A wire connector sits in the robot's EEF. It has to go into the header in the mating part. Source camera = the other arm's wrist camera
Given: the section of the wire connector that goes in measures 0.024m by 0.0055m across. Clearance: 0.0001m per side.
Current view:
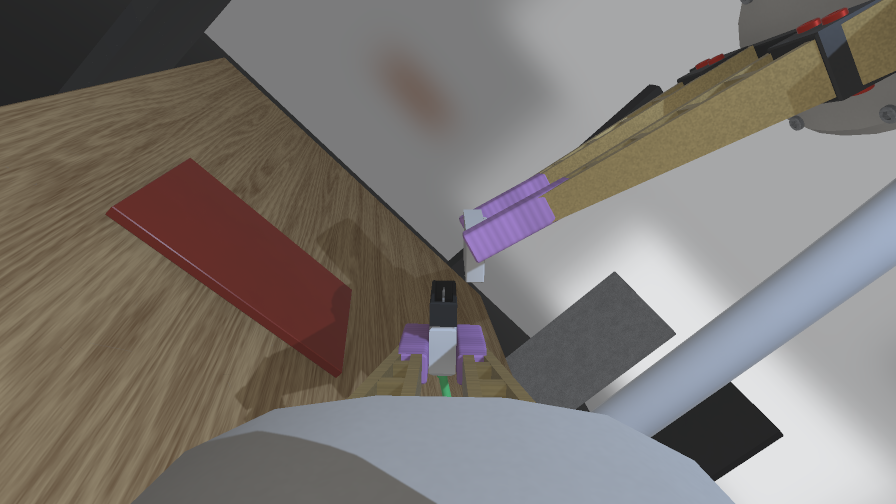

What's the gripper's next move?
Swing the wire connector's tail end 9° further from the camera, pivoting on its leading end. Move the wire connector 9.2 mm to the left. Then slide it straight in.
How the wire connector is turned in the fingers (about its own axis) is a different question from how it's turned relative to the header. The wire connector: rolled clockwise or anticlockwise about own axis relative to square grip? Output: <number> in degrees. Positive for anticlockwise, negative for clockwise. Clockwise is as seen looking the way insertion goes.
0
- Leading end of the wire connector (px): (472, 268)
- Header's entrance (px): (443, 290)
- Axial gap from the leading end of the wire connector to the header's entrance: 7.7 mm
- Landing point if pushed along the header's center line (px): (472, 291)
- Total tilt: 9°
